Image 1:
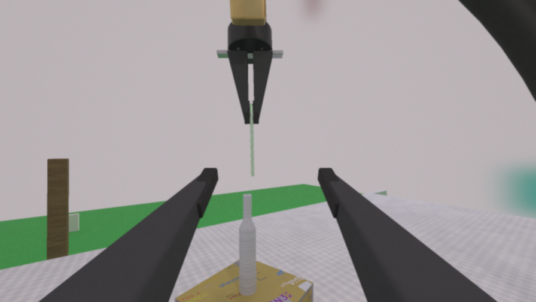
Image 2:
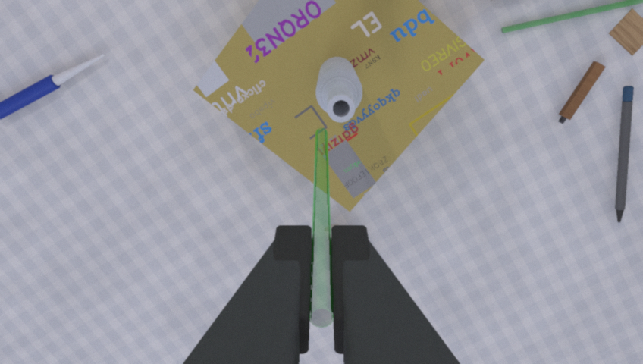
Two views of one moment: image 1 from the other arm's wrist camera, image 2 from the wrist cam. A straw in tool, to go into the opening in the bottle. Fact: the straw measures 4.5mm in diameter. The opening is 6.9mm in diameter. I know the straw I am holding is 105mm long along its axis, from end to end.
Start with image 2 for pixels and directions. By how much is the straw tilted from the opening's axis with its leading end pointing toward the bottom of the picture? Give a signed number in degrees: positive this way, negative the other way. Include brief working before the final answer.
Leading end at (321, 133)
50 mm back along its center line: (321, 191)
If it were straight, that would be at (318, 172)
The difference has a component of 19.2 px toward the bottom of the picture
At about 3.48 px/mm, that's 19.2 / 3.48 = 5.5 mm
Its tail end leans asin(5.5 / 50) = 6° that way, so its leading end points toward the top of the picture
Answer: -6
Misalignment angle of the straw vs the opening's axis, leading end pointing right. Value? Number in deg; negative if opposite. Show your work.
Leading end at (321, 133)
50 mm back along its center line: (321, 191)
If it were straight, that would be at (318, 172)
The difference has a component of 2.7 px right
At about 3.64 px/mm, that's 2.7 / 3.64 = 0.7 mm
Its tail end leans asin(0.7 / 50) = 1° that way, so its leading end points left
Answer: -1
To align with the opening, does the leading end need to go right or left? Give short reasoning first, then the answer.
Leading end at (321, 133), opening at (341, 108)
Gap along the axis ≈ 24.3 mm
Pushed straight in, it lands at (322, 121)
Its miss has a component of 18.7 px left
Scale that way ≈ 2.46 px/mm
Offset = 18.7 / 2.46 = 7.6 mm
Answer: Right
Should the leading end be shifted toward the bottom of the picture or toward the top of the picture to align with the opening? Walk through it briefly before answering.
Leading end at (321, 133), opening at (341, 108)
Gap along the axis ≈ 24.3 mm
Pushed straight in, it lands at (322, 121)
Its miss has a component of 12.6 px toward the bottom of the picture
Scale that way ≈ 2.44 px/mm
Offset = 12.6 / 2.44 = 5.2 mm
Answer: Up
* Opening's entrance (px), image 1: (247, 194)
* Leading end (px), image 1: (252, 176)
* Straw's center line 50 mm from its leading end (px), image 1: (252, 141)
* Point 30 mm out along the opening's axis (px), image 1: (247, 172)
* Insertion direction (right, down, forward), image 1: [0.01, 1.00, -0.01]
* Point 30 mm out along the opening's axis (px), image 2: (342, 122)
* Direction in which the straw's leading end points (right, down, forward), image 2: [0.00, -0.40, 0.92]
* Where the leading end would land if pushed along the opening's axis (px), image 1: (252, 193)
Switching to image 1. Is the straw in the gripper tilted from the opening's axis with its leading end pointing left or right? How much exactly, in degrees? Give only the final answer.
Right, 1°
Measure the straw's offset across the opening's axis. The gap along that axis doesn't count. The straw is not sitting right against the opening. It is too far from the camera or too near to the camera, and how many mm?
Too far from the camera, by 4.9 mm.
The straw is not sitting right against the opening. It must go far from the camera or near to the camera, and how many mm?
Near to the camera, by 4.9 mm.
